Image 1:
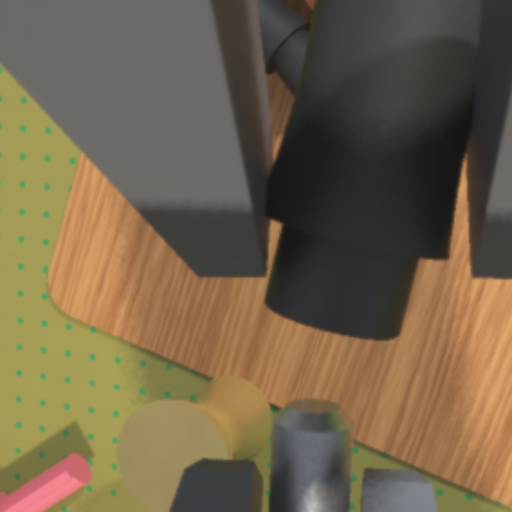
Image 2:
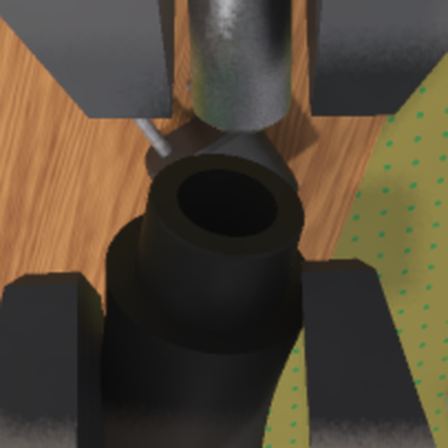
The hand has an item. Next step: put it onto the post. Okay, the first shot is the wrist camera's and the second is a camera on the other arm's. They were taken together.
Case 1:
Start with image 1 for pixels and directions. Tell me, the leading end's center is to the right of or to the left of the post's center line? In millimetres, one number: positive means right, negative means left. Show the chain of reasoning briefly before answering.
Leading end at (331, 319), post at (314, 405)
Gap along the axis ≈ 9.8 mm
Pushed straight on, it lands at (326, 407)
Its miss has a component of 12.8 px right
Scale that way ≈ 9.21 px/mm
Offset = 12.8 / 9.21 = 1.4 mm
=> 1.4
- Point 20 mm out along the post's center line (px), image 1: (323, 223)
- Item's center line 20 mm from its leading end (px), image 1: (377, 136)
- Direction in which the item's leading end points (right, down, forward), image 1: [-0.24, 0.96, 0.15]
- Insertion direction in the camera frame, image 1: [-0.05, 0.99, 0.16]
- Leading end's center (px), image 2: (227, 202)
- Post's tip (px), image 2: (241, 115)
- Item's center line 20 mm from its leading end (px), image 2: (193, 347)
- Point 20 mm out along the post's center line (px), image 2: (243, 278)
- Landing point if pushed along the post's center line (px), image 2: (225, 118)

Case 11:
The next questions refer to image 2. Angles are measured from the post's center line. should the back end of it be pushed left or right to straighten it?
right
